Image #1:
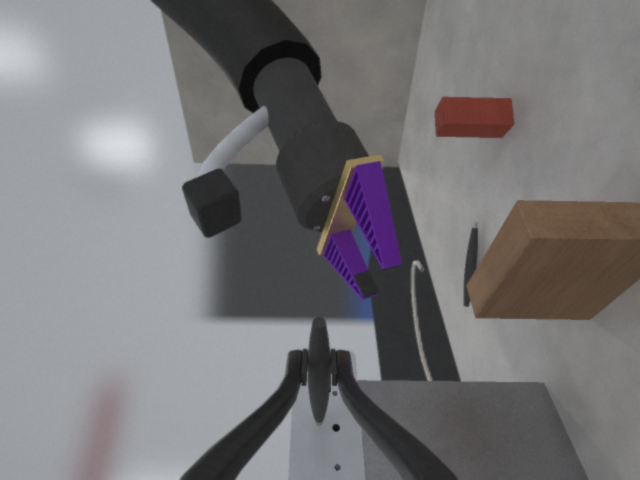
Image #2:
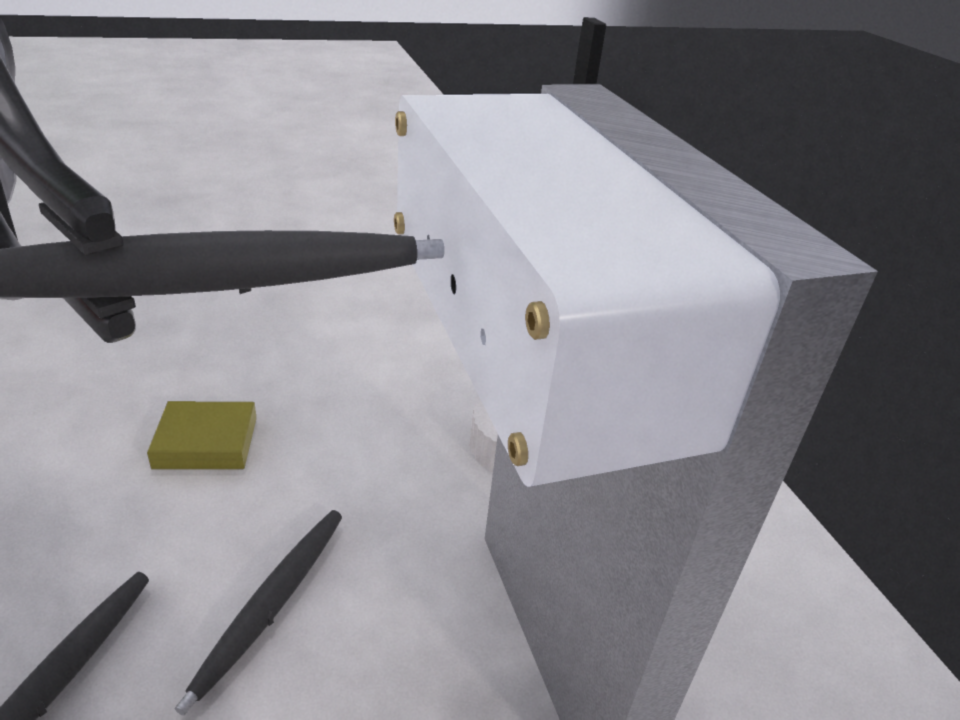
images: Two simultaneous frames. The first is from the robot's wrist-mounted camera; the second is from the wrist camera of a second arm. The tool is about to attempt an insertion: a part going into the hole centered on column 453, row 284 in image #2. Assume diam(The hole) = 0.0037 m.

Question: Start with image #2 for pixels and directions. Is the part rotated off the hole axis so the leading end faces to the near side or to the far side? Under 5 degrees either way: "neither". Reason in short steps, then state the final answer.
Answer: If it were straight, the part would be seen about 75° from end-on
It's seen about 74° from end-on
Its back end leans 75 - 74 = 1° to the near side, so its leading end points to the far side
Answer: neither
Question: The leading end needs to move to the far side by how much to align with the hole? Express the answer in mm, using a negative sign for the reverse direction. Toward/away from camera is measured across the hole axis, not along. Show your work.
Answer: Image #2: leading end at [441, 248], hole at [453, 284]
Image #1: leading end at [319, 422], hole at [336, 427]
Let g be the gap along the axis, d the offset away from image #2's camera, and s the offset downward in image #2
s ≈ -6.7 mm
In image #2 it looks 1.4 mm out along the axis: 0.96 g + 0.28 d + 0.01 s = 1.4
In image #1 it looks 1.2 mm out along the axis: 0.4 g - 0.72 d + 0.57 s = 1.2
Solving: g = 3.1 mm, d = -5.3 mm
Answer: 5.3
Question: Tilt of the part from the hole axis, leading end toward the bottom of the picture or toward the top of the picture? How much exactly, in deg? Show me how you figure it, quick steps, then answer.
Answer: Leading end at [441, 248]
50 mm back along its center line: [141, 265]
If it were straight, that would be at [142, 272]
The difference has a component of 6.5 px toward the top of the picture
At about 6.33 px/mm, that's 6.5 / 6.33 = 1.0 mm
Its back end leans asin(1.0 / 50) = 1° that way, so its leading end points toward the bottom of the picture
Answer: Down, 1 degree
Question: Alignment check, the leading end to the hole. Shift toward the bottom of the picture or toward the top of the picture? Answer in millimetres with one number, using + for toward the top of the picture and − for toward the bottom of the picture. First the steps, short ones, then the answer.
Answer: Leading end at [441, 248], hole at [453, 284]
Gap along the axis ≈ 3.0 mm
Pushed straight in, it lands at [458, 247]
Its miss has a component of 36.5 px toward the top of the picture
Scale that way ≈ 5.41 px/mm
Offset = 36.5 / 5.41 = 6.7 mm
Answer: -6.7
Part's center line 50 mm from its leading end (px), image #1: [319, 367]
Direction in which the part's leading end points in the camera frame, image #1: [0.00, 0.74, 0.67]
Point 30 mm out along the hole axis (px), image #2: [292, 299]
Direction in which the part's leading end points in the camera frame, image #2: [0.95, -0.10, 0.31]
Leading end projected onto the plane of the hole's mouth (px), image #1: [319, 425]
